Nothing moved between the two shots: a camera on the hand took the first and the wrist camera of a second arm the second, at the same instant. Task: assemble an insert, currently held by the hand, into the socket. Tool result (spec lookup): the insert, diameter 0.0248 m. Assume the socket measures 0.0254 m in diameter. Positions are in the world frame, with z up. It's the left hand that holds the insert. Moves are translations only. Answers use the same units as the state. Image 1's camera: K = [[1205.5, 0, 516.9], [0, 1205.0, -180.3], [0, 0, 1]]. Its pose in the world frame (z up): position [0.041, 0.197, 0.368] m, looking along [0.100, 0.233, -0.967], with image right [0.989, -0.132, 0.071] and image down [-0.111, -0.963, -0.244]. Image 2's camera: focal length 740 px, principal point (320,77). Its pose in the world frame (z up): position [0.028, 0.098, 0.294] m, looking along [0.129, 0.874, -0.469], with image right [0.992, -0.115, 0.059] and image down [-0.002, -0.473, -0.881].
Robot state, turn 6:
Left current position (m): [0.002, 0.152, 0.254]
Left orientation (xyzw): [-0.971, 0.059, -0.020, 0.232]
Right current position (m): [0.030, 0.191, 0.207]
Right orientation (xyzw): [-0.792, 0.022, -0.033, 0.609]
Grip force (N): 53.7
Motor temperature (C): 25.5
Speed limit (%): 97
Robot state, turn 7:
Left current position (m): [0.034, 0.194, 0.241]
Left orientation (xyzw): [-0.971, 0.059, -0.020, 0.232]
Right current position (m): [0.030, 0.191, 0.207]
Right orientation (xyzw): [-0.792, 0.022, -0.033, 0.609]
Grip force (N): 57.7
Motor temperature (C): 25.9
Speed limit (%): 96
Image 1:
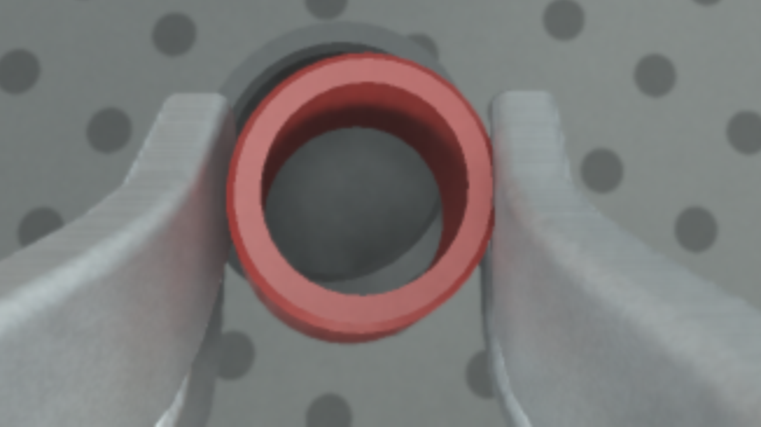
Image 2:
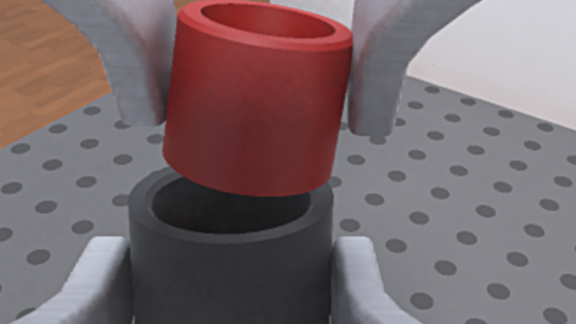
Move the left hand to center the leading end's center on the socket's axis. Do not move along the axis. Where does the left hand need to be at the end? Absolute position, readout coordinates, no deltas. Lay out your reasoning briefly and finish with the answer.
Now at [0.034, 0.194, 0.241]
Move by [-0.002, 0.008, -0.002]
x: 0.034 - 0.002 = 0.032
y: 0.194 + 0.008 = 0.202
z: 0.241 - 0.002 = 0.239
So: [0.032, 0.202, 0.239]
